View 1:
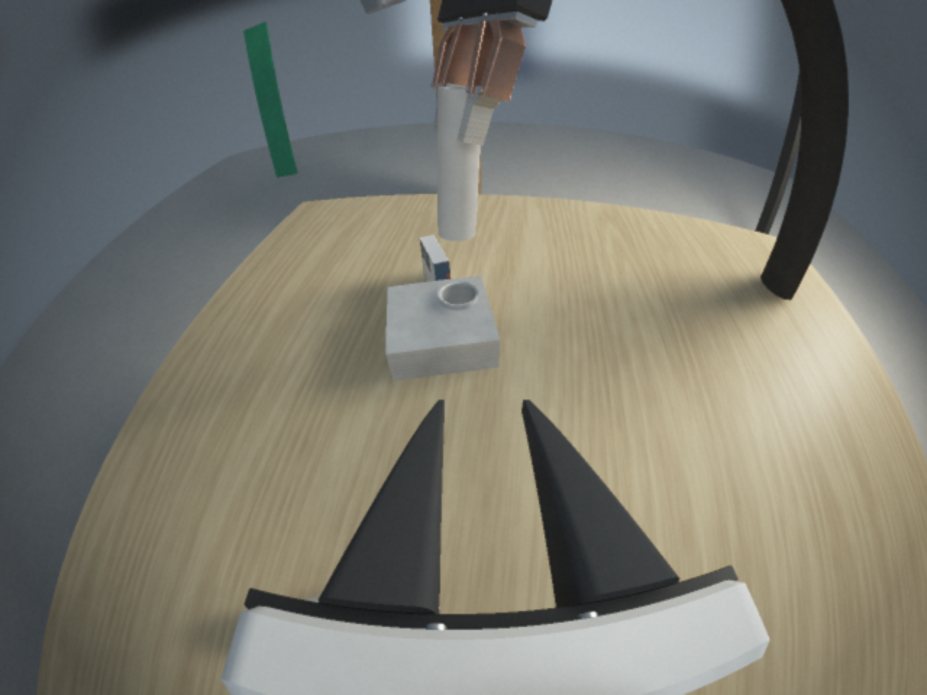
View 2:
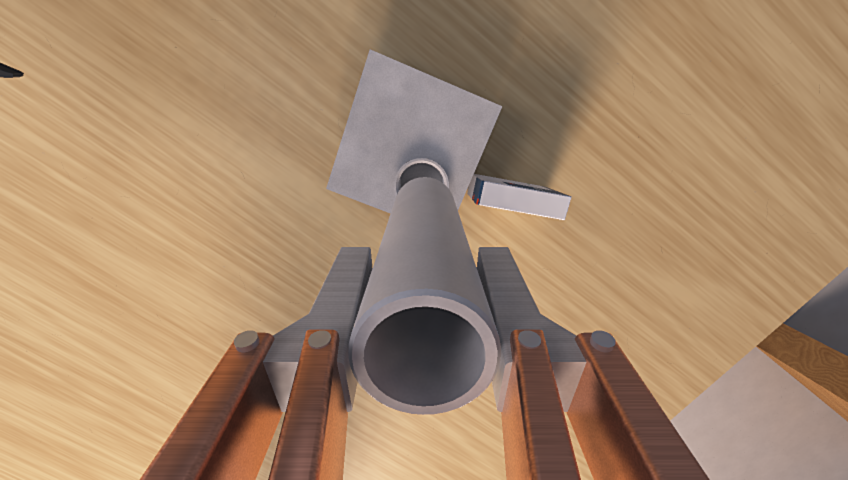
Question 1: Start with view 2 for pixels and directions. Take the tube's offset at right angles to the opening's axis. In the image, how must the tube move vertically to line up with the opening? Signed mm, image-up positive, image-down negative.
+3.2 mm
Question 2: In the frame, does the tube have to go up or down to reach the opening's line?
It has to go up in the frame.
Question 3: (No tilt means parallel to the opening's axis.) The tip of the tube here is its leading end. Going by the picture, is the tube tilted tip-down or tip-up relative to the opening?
tip-up
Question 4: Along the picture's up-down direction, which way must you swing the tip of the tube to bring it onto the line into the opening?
Downward
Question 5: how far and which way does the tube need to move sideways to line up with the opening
2.2 mm left
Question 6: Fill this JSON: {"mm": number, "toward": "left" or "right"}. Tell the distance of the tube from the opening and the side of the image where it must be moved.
{"mm": 2.2, "toward": "left"}
